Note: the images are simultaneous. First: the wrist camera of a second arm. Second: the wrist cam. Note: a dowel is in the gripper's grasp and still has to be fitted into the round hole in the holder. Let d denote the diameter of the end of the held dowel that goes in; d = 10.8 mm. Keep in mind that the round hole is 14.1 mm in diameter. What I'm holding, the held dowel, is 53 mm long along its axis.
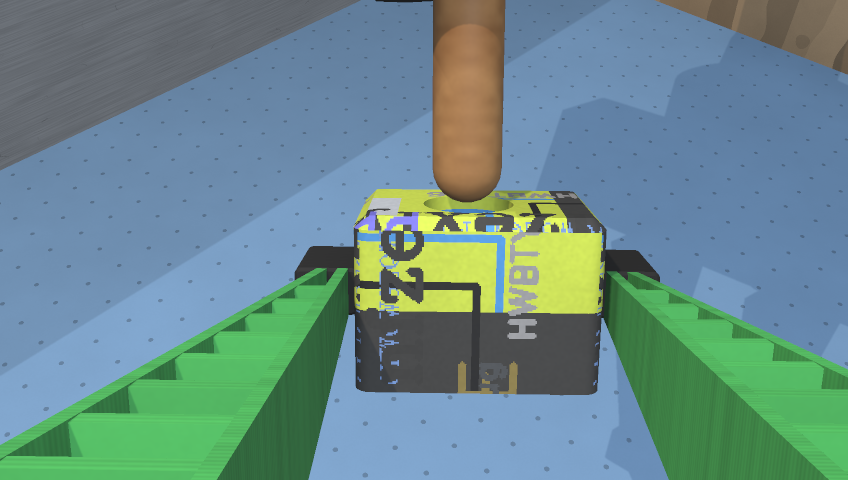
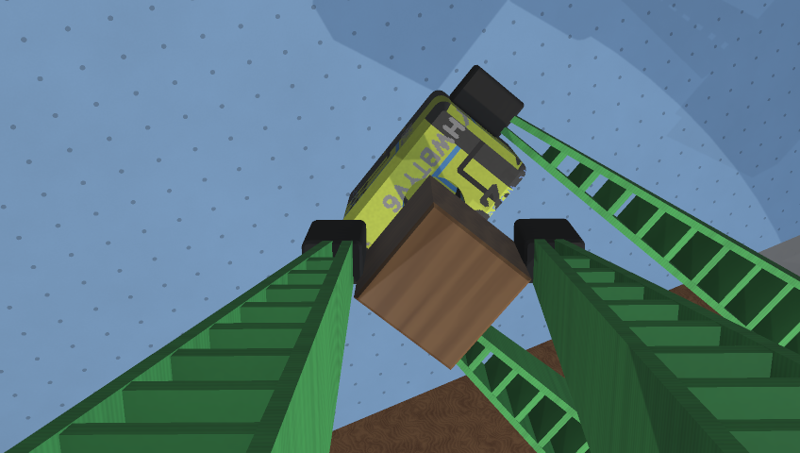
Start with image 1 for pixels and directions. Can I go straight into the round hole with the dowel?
Yes. It's lined up and straight, so push it straight in.
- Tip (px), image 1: [466, 201]
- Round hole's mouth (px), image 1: [468, 203]
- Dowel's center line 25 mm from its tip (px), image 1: [468, 38]
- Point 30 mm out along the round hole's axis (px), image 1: [472, 6]
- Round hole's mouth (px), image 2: [434, 207]
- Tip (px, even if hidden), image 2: [432, 208]
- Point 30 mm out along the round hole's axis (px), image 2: [440, 246]
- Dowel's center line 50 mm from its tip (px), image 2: [441, 283]
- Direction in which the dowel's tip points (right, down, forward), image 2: [0.00, -0.26, 0.97]
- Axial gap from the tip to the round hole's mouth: 0.3 mm
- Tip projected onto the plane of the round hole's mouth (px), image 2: [432, 207]
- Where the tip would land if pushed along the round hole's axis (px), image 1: [466, 203]
